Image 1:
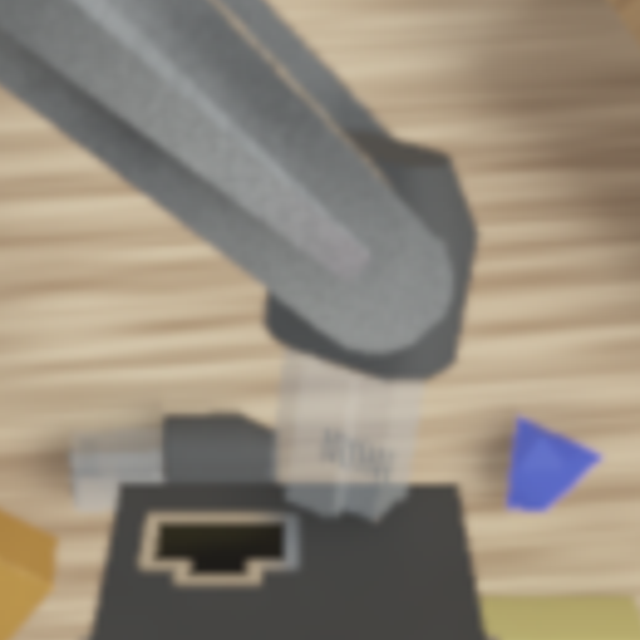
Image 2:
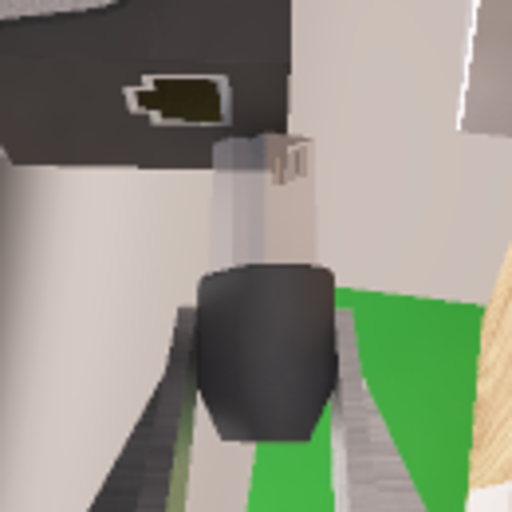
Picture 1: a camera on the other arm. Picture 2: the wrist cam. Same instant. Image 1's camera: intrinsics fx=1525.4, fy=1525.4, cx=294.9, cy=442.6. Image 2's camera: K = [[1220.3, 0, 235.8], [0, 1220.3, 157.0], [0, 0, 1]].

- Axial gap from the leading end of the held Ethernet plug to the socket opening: 0.9 mm
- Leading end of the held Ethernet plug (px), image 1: (337,488)
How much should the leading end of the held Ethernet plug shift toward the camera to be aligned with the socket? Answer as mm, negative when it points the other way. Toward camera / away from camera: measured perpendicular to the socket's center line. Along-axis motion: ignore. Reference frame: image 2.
+10.5
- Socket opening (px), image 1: (220,541)
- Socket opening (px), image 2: (188,100)
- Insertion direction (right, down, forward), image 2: [0.03, -0.94, 0.34]
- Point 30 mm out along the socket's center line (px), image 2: (174,378)
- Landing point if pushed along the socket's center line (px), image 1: (337,495)
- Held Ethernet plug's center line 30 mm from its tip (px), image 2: (264,408)
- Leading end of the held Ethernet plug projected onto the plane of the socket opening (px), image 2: (264,138)
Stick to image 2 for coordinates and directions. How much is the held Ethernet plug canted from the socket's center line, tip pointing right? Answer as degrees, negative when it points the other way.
-2
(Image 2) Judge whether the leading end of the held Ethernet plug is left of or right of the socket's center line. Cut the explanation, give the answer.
Right
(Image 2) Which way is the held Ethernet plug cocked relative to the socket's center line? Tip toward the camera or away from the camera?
Toward
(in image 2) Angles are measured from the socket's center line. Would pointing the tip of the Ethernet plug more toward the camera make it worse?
Yes
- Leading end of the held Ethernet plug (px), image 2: (264,145)
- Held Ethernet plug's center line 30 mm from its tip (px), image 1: (380,187)
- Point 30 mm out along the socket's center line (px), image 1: (211,232)
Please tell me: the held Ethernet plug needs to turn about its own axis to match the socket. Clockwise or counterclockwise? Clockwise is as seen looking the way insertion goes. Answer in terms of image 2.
Counterclockwise
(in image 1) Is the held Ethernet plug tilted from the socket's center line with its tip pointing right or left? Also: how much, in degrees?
Left, 7°
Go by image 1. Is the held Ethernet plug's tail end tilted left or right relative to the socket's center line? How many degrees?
Right, 7°
